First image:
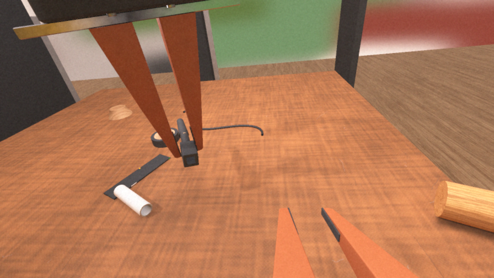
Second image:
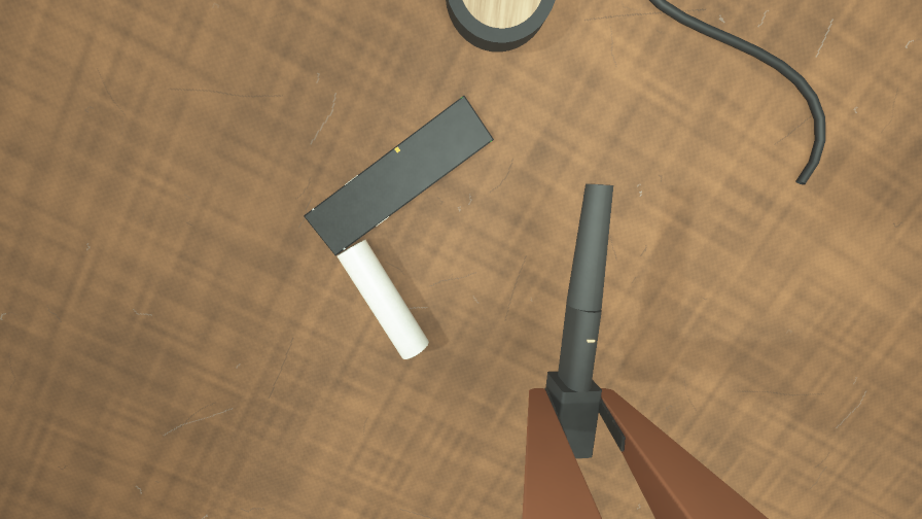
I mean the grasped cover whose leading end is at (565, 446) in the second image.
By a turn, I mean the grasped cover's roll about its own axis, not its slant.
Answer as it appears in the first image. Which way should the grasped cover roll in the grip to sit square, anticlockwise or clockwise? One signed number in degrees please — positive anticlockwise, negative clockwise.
+10
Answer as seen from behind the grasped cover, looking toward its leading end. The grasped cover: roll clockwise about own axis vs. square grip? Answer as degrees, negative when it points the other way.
-10
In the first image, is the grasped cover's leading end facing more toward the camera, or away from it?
Toward
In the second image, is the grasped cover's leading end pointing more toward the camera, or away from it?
Away
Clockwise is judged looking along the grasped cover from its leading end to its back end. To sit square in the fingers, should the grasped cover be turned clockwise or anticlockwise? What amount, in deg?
Anticlockwise, 10 degrees
